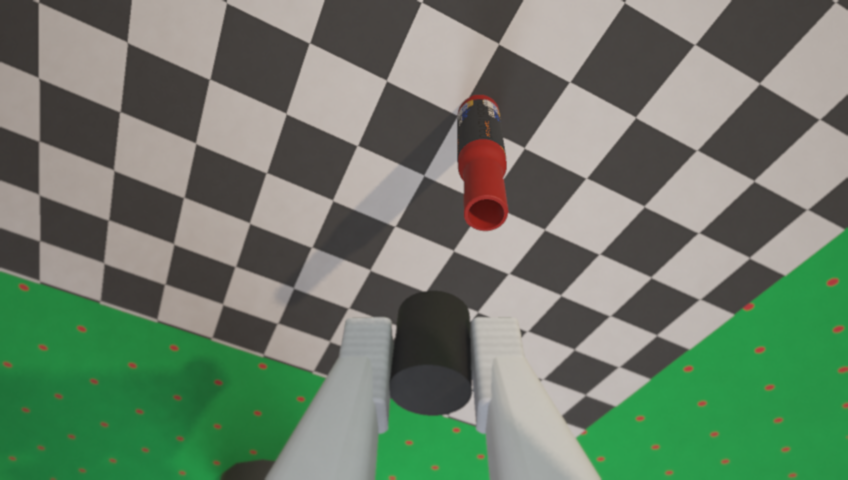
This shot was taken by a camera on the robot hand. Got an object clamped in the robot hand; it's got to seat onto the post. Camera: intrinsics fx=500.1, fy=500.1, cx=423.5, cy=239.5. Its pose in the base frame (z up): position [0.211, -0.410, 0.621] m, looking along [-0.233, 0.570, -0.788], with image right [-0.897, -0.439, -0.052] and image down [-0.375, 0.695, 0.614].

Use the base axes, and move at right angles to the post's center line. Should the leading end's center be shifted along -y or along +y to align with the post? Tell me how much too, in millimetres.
13.9 mm -y
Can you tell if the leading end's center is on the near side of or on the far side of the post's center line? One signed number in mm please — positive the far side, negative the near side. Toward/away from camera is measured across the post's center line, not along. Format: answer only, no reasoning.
8.8
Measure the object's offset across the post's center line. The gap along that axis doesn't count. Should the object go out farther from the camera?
No
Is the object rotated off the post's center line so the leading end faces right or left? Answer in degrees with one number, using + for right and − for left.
0
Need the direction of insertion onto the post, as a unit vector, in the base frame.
[0.00, 0.00, -1.00]
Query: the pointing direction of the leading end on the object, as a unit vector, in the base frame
[0.00, 0.00, -1.00]
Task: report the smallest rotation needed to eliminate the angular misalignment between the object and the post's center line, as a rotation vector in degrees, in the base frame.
[0, 0, 0]
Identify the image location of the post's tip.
[486, 214]
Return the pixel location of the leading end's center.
[433, 315]
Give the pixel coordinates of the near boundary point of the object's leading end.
[432, 289]
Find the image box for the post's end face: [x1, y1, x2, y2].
[463, 195, 508, 231]
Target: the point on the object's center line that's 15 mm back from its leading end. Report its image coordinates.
[431, 370]
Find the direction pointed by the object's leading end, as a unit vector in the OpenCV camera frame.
[0.05, -0.61, 0.79]
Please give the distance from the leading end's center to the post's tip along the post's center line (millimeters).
26.9
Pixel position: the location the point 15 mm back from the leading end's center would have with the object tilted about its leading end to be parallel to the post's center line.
[431, 370]
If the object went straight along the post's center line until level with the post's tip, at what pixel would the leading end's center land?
[437, 241]
